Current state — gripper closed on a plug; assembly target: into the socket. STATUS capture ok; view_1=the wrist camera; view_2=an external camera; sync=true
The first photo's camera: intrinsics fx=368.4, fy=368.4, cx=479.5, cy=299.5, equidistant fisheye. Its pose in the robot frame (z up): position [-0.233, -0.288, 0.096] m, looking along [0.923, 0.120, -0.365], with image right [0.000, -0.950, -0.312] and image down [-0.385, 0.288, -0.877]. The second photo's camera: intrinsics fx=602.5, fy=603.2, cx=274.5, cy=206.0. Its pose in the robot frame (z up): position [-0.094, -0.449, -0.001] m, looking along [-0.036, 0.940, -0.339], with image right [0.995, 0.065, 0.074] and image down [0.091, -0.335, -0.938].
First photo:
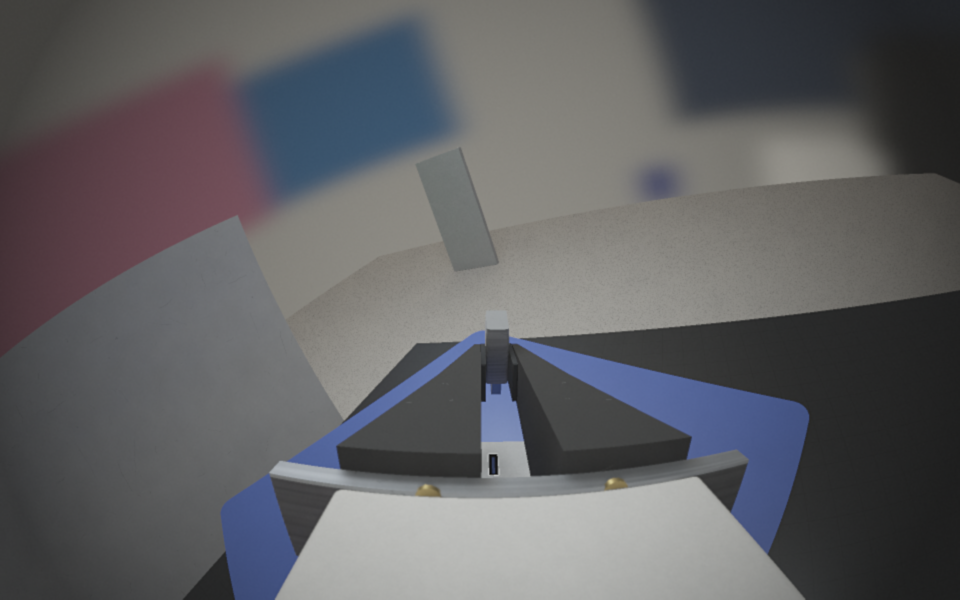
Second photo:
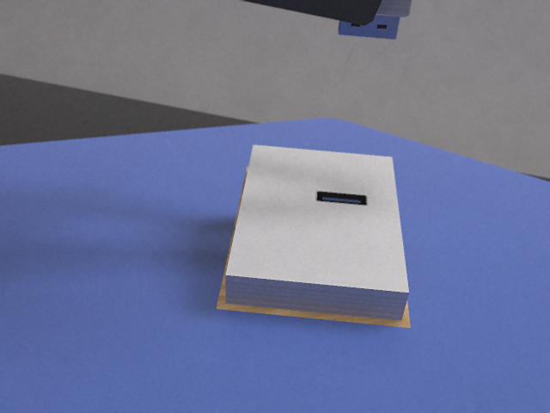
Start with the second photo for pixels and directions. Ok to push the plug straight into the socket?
Yes. It's lined up and straight, so guide it straight in.
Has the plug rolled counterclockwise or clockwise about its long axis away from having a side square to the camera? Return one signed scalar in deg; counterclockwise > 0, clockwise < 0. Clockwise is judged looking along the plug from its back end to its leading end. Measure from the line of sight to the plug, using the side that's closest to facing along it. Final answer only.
5
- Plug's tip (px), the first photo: [495, 384]
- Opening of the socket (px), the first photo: [493, 464]
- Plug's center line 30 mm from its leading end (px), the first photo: [496, 333]
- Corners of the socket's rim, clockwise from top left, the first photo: [488, 454], [497, 454], [498, 475], [488, 475]
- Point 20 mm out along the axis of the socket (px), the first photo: [494, 441]
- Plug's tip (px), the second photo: [366, 34]
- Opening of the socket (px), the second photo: [341, 198]
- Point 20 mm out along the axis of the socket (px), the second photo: [348, 151]
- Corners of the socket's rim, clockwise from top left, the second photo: [317, 191], [366, 195], [366, 205], [316, 200]
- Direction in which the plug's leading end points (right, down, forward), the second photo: [-0.05, 0.79, 0.61]
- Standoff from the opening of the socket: 61 mm
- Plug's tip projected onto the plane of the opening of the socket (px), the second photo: [342, 197]
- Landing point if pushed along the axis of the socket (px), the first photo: [492, 464]
